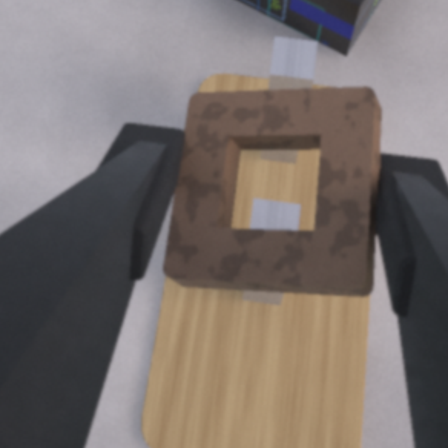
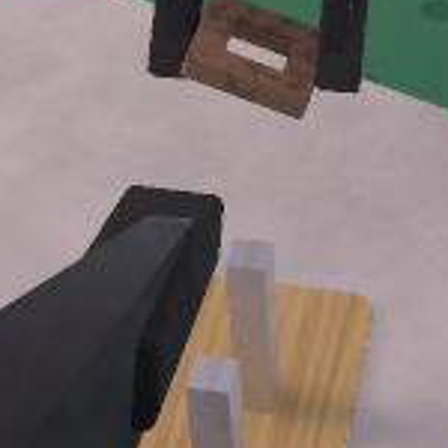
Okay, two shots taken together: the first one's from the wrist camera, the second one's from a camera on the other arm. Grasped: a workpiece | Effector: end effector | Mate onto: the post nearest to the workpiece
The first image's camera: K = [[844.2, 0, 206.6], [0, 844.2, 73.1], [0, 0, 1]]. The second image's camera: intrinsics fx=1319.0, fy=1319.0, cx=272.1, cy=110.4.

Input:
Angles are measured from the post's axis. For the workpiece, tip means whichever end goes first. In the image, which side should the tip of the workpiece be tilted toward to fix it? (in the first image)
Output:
Left

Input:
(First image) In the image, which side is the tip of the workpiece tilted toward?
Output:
Right

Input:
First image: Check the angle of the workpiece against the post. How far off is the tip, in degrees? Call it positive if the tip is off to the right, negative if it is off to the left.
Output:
+19°

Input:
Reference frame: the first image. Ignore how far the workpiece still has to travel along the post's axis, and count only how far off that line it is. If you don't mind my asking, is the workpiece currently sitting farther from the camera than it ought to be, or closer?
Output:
closer
